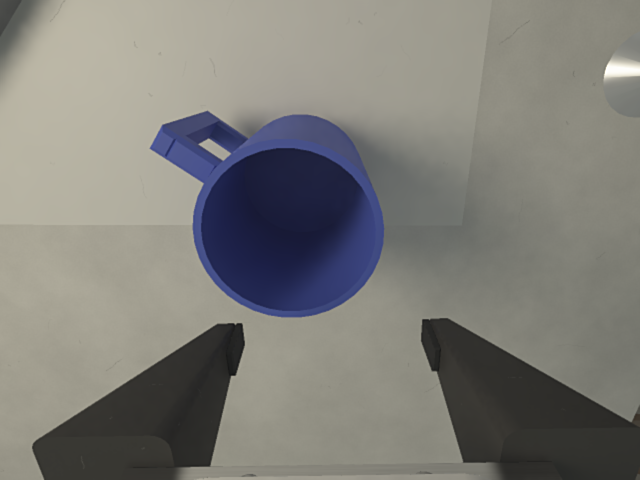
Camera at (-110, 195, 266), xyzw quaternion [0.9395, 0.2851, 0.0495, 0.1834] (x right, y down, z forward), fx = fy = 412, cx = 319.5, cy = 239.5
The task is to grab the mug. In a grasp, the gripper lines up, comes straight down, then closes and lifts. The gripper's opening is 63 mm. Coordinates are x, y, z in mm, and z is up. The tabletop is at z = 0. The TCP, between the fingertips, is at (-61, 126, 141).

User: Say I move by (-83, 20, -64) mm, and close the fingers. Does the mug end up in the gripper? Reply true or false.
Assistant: false

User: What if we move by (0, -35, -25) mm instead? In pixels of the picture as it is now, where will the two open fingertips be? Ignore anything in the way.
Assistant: (215, 355) and (358, 352)

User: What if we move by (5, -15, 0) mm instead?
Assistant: (236, 367) and (406, 363)
